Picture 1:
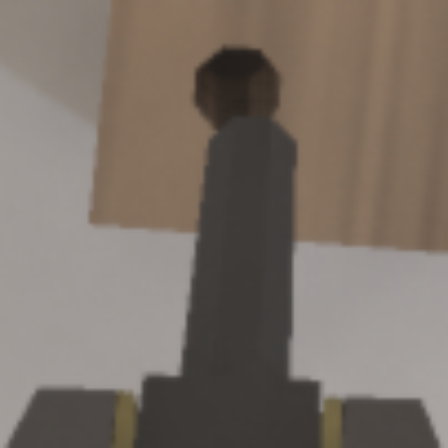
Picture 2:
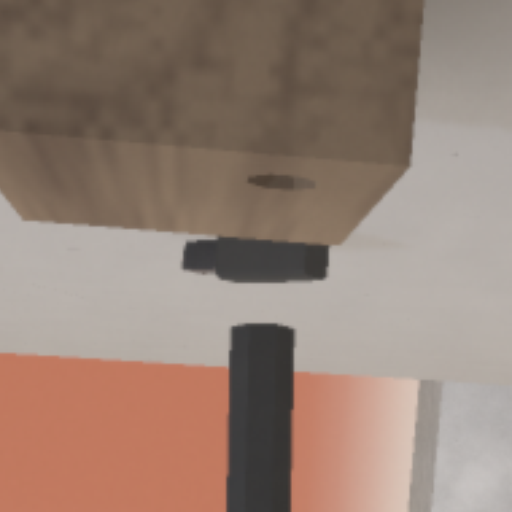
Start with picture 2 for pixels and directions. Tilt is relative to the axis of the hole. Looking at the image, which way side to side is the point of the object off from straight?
Left
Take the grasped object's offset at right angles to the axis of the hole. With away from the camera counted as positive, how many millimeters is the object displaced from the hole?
-0.8 mm
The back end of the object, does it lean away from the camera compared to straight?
No
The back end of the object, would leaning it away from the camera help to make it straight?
Yes
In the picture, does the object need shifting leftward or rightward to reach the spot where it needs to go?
It needs shifting rightward.
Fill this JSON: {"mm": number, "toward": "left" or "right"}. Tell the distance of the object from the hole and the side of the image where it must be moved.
{"mm": 1.0, "toward": "right"}
